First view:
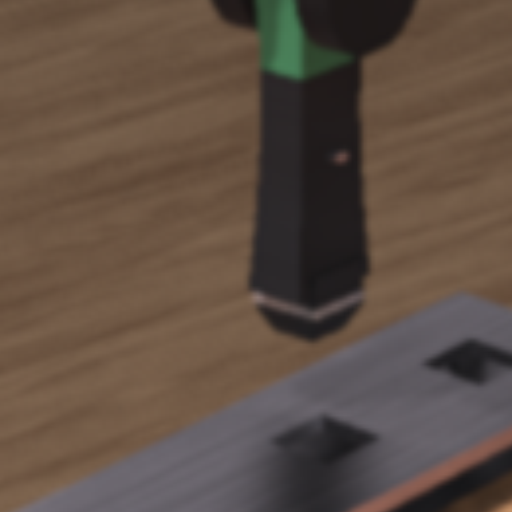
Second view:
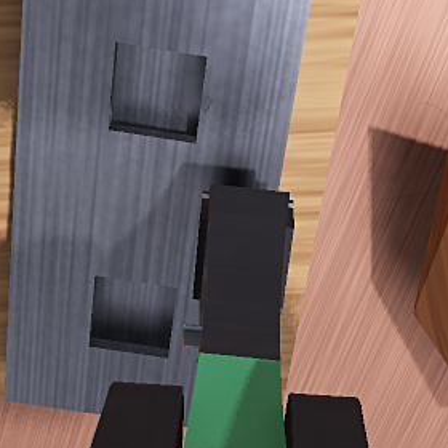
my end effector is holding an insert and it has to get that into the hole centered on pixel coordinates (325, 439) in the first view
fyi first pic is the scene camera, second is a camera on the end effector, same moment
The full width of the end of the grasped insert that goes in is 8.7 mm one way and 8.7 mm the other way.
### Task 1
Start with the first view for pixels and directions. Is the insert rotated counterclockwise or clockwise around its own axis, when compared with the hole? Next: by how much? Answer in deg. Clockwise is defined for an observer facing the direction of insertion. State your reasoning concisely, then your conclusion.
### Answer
Across its tip, its midline runs from [289, 323] to [328, 336]
Matched to the hole, that would run from [290, 323] to [327, 336]
So it's rolled about 2° counterclockwise
So: counterclockwise, 2°
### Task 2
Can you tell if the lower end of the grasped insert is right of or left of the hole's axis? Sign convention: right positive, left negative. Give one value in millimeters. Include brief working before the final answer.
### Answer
Tip at [309, 330], hole at [325, 439]
Gap along the axis ≈ 6.8 mm
Pushed straight in, it lands at [309, 384]
Its miss has a component of 14.8 px left
Scale that way ≈ 8.93 px/mm
Offset = 14.8 / 8.93 = 1.7 mm
So: -1.7
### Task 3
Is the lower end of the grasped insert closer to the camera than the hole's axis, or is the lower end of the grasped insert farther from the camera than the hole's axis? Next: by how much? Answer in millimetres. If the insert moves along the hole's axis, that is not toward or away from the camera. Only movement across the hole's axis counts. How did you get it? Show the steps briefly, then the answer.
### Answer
The first view: tip at [309, 330], hole at [325, 439]
The second view: tip at [244, 221], hole at [156, 93]
Let g be the gap along the axis, d the offset away from the first view's camera, and s the offset to the right in the first view
s ≈ -1.7 mm
In the first view it looks 12.3 mm out along the axis: 0.89 g + 0.45 d = 12.3
In the second view it looks 12.4 mm across the axis (right is positive): 0.82 d - 0.57 s = 12.4
Solving: g = 6.8 mm, d = 13.9 mm
So: farther, 13.9 mm
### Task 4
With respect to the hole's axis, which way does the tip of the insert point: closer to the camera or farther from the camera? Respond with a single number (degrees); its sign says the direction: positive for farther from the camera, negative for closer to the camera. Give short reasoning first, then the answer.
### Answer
If it were straight, the insert would be seen about 65° from end-on
It's seen about 68° from end-on
Its rear end leans 68 - 65 = 3° farther from the camera, so its tip points closer to the camera
So: -3
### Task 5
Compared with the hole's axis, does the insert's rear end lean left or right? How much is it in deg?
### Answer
right, 1°
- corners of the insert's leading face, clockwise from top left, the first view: [273, 331], [305, 316], [344, 329], [312, 343]
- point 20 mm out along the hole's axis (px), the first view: [323, 274]
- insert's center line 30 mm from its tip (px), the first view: [311, 77]
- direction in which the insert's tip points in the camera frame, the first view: [0.00, 0.93, 0.37]
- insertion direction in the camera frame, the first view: [0.02, 0.90, 0.43]
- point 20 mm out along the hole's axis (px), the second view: [130, 166]
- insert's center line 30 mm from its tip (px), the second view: [234, 398]
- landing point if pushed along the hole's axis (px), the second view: [247, 195]
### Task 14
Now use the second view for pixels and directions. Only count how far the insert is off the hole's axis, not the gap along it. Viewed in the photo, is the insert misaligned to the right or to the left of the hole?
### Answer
Right
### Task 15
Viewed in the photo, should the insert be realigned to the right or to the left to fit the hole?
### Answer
Left
